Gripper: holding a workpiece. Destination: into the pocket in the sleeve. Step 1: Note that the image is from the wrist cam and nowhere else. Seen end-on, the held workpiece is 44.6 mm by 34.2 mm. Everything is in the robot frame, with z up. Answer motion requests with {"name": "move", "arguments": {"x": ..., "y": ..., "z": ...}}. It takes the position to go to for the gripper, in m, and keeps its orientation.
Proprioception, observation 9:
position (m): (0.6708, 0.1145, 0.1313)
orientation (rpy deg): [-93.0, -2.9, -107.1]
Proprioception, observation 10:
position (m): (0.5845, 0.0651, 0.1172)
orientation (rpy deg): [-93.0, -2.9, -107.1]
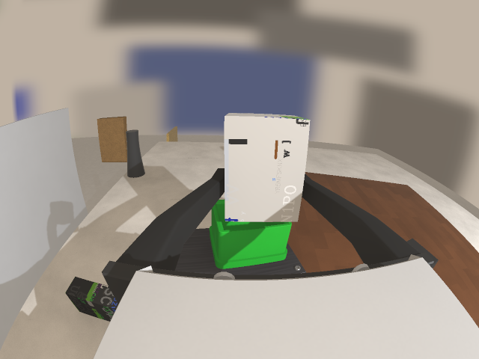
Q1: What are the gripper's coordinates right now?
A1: (0.5845, 0.0651, 0.1172)
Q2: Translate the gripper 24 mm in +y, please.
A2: {"name": "move", "arguments": {"x": 0.5845, "y": 0.0891, "z": 0.1172}}
